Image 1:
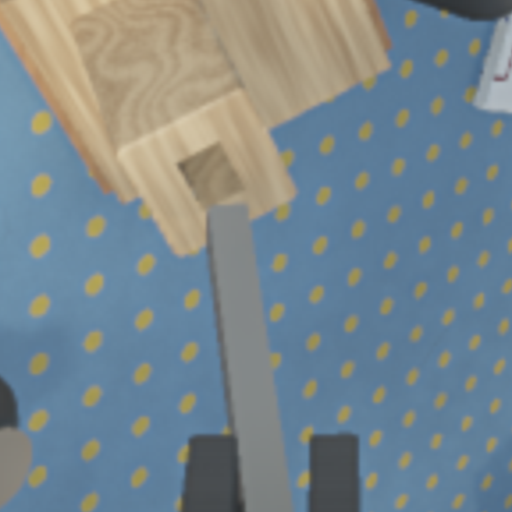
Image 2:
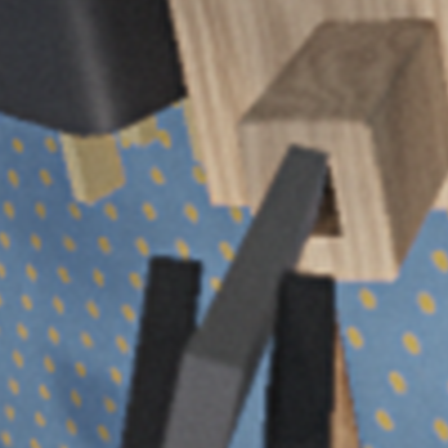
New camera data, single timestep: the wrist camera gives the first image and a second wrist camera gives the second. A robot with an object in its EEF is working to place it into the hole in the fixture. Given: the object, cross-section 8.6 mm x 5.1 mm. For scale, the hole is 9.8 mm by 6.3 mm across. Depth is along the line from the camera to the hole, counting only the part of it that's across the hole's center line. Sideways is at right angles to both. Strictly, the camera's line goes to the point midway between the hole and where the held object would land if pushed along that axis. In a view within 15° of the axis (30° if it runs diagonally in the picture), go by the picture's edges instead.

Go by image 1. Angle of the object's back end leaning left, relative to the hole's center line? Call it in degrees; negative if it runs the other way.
+13
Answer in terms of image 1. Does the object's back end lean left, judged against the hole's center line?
Yes
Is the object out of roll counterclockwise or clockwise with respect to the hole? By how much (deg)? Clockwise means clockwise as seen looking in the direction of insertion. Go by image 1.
Clockwise, 20°
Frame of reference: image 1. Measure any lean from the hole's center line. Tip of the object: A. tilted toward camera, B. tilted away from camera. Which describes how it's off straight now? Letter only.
A
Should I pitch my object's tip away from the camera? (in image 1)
Yes.
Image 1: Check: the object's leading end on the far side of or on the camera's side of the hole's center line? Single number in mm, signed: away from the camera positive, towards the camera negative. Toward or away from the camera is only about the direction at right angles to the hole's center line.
+4.9
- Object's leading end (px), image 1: [226, 223]
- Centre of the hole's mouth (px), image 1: [211, 176]
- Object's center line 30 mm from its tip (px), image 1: [256, 443]
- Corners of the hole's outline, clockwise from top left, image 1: [175, 163], [219, 140], [245, 189], [202, 211]
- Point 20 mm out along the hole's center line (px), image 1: [257, 281]
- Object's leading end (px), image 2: [303, 181]
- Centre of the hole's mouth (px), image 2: [314, 201]
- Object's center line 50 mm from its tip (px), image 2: [227, 354]
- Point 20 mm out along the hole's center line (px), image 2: [254, 291]
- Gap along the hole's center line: 3.9 mm
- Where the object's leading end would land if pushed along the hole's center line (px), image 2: [314, 165]
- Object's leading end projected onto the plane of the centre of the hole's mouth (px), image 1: [217, 203]
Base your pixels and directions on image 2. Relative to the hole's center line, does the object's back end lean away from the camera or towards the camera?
Towards
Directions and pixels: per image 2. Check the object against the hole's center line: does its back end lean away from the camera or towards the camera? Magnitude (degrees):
Towards, 17°
